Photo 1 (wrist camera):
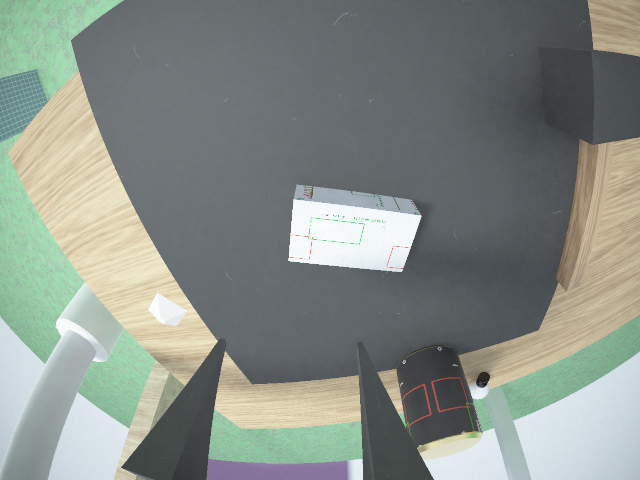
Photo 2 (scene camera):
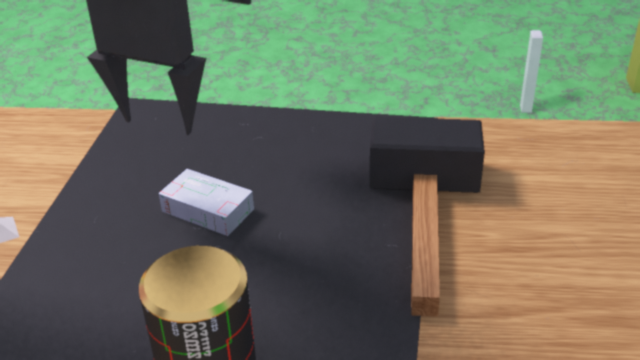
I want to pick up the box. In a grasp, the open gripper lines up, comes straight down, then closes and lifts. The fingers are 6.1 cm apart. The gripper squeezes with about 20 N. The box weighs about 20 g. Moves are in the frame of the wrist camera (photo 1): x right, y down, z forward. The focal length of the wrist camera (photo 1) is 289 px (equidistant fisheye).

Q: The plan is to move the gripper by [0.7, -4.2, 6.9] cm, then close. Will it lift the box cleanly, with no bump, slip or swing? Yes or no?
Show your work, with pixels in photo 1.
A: Open fingertips: [264, 247] and [354, 247]
Their height above the table: 1.4 cm
Way in: a finger hits the box at [356, 252].
Answer: No

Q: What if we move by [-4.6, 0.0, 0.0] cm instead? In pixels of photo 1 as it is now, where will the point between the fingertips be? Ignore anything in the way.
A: [195, 338]

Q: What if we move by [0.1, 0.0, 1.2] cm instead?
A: [294, 335]

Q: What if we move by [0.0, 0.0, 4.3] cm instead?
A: [296, 319]

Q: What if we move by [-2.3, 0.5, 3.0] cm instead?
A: [254, 332]

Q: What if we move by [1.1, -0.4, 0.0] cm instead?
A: [313, 336]

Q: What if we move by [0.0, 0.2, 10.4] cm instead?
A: [302, 301]

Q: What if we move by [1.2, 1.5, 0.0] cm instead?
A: [316, 373]
